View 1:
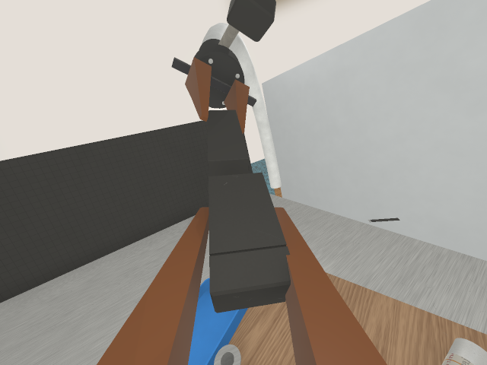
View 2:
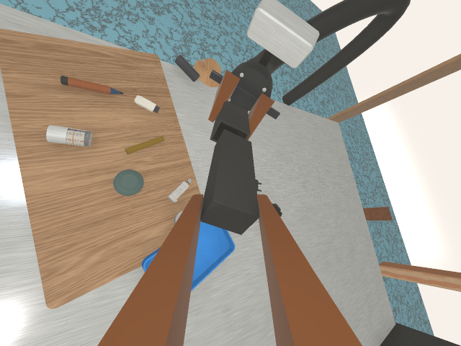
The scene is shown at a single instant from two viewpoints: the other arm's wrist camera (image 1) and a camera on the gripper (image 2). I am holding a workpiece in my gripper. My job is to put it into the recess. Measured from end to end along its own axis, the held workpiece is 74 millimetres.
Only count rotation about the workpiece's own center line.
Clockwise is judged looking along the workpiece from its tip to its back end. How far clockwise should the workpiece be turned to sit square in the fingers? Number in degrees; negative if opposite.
27
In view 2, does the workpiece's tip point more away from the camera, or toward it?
Away
